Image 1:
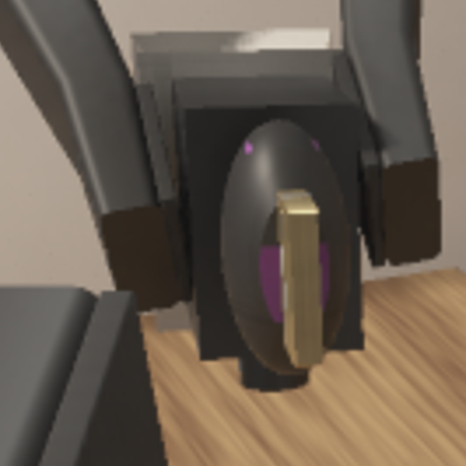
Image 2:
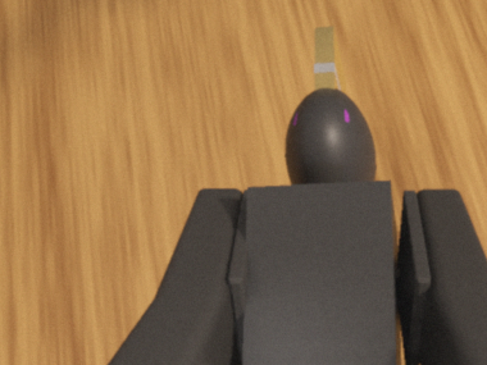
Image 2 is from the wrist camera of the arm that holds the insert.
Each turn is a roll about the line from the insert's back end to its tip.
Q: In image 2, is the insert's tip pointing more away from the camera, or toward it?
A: away
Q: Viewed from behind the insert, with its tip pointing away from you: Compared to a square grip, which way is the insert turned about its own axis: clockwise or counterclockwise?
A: counterclockwise
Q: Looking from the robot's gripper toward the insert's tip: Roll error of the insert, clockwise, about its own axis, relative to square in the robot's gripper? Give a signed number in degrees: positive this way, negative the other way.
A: -8
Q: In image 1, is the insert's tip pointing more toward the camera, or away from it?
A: toward
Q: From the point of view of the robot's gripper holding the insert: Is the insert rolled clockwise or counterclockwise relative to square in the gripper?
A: counterclockwise
